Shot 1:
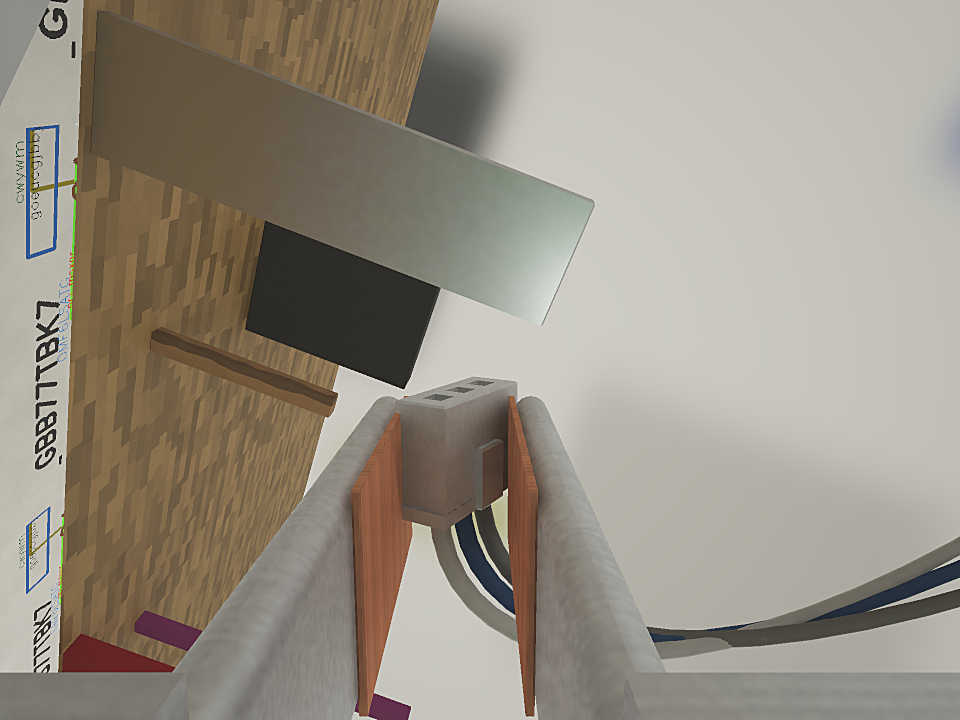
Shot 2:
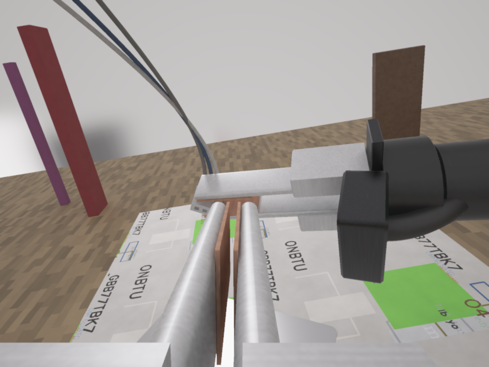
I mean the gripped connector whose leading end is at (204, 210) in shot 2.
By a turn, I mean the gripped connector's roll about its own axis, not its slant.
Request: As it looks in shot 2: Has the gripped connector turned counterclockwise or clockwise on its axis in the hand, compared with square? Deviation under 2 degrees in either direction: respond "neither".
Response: clockwise
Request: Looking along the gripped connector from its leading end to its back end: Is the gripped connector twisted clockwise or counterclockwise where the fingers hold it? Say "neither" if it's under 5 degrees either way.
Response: clockwise
